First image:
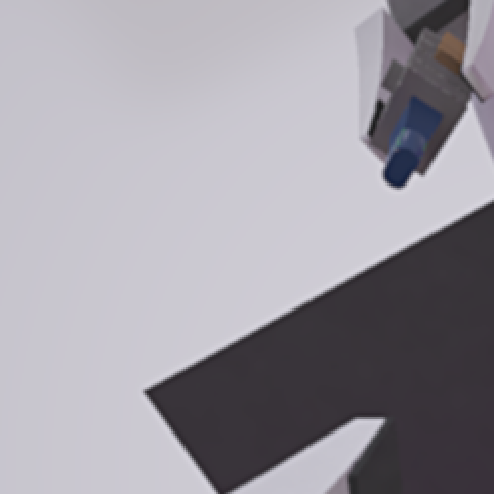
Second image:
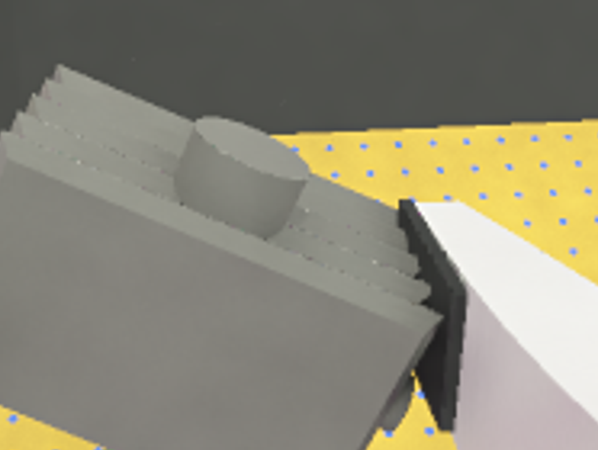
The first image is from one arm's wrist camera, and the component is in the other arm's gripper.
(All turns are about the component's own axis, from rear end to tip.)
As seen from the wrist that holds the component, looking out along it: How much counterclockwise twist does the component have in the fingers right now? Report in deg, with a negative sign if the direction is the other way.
-23
